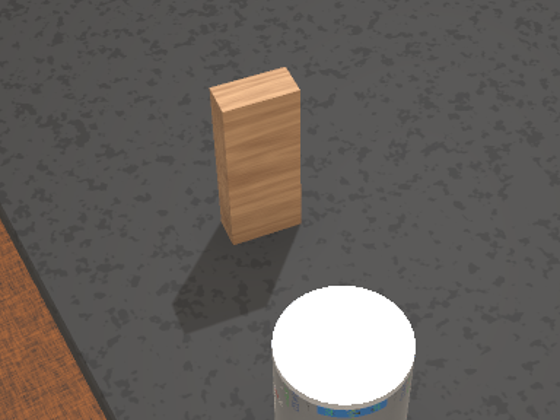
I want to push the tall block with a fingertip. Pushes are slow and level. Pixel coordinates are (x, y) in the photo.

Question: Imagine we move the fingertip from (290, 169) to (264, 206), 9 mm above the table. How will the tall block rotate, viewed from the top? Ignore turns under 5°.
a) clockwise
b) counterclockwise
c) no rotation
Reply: a
